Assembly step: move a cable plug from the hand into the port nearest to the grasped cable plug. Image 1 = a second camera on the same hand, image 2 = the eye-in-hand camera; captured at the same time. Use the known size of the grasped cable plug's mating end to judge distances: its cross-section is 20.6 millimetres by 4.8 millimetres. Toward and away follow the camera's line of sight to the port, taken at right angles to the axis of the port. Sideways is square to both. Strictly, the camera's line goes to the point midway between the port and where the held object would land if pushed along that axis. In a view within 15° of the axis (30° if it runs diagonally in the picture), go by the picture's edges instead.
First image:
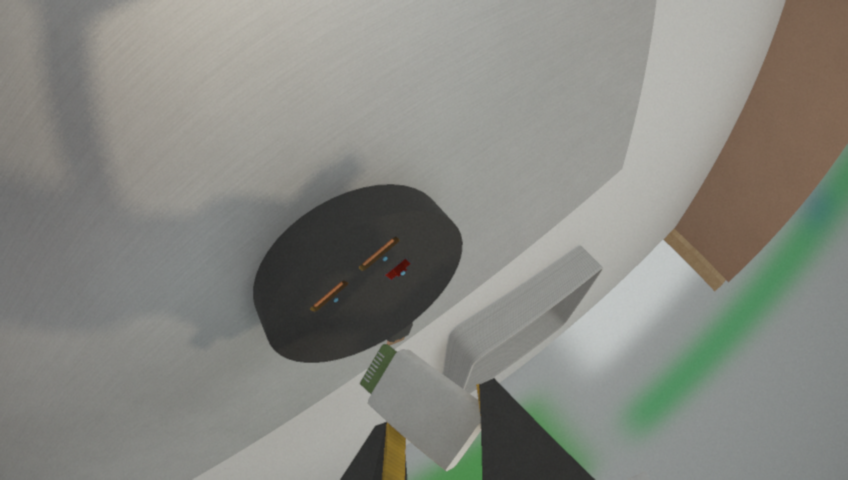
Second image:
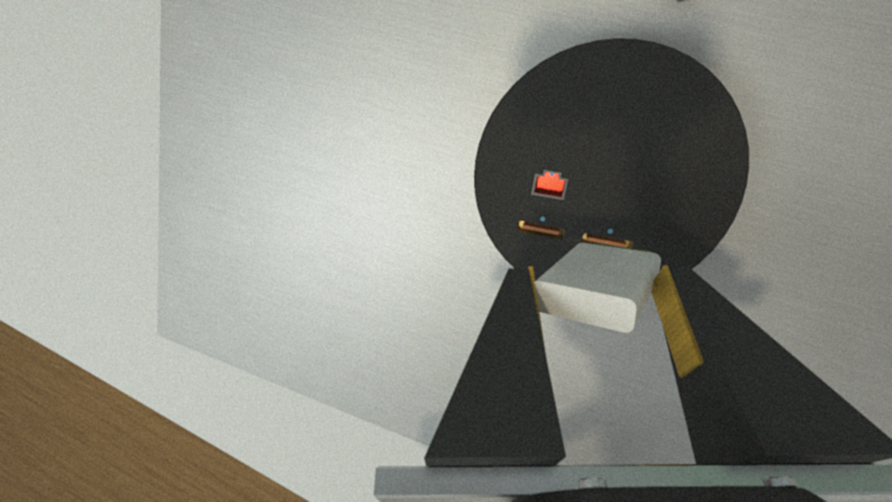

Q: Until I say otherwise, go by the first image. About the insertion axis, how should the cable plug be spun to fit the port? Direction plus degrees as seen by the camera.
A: CW 8.3°
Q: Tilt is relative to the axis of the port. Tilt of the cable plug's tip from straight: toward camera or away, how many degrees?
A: Away, 11.1°
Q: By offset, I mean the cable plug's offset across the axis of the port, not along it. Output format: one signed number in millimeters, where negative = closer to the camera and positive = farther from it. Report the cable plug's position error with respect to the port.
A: 5.4
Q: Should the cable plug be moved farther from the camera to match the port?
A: No
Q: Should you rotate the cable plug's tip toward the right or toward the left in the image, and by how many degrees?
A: Toward the right, 15.5°
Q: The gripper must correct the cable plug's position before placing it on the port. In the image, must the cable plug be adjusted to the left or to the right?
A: To the left
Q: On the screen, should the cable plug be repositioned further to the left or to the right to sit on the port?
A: It should be repositioned further to the left.
